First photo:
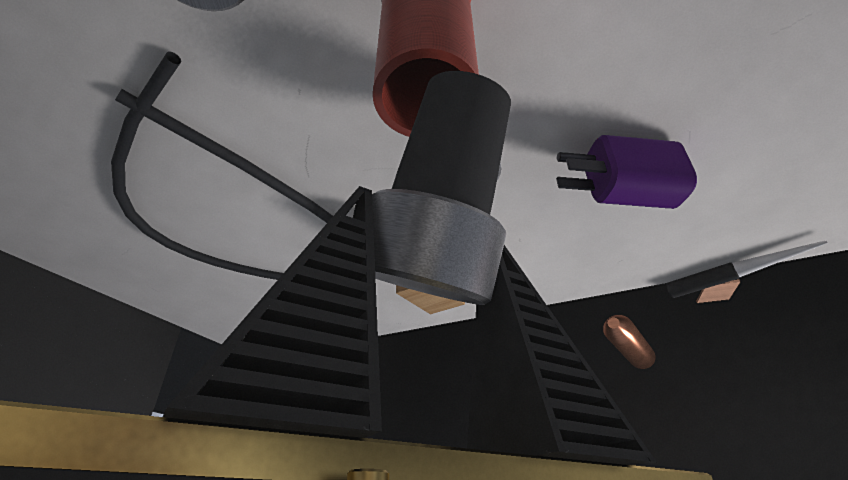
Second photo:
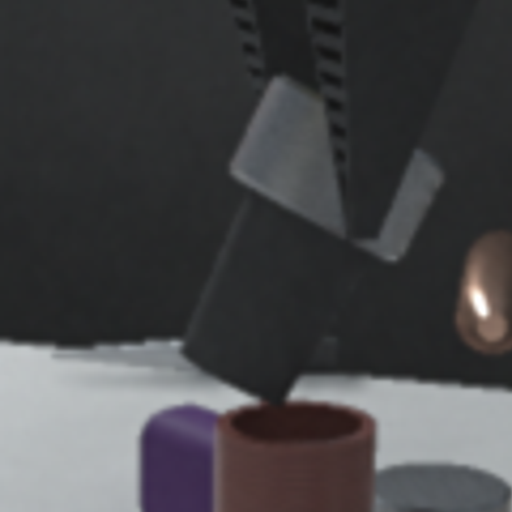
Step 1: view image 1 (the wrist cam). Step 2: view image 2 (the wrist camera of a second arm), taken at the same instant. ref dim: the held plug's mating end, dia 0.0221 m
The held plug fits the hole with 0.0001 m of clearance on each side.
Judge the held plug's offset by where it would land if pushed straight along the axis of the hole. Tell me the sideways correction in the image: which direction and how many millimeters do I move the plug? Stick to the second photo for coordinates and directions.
Right, 10.9 mm
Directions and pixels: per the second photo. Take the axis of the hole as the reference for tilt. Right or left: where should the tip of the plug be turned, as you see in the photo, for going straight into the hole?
right
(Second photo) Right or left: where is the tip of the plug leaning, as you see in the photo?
left
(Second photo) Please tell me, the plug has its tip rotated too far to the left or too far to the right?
Too far to the left.
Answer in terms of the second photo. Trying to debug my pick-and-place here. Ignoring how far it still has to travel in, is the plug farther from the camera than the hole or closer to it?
Farther
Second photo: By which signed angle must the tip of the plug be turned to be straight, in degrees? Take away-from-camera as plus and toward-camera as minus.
+7°
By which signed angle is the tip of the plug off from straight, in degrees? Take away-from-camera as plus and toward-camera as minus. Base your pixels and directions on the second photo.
-7°
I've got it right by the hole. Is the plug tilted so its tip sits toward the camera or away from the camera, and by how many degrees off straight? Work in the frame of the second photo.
Tip toward the camera, 7°
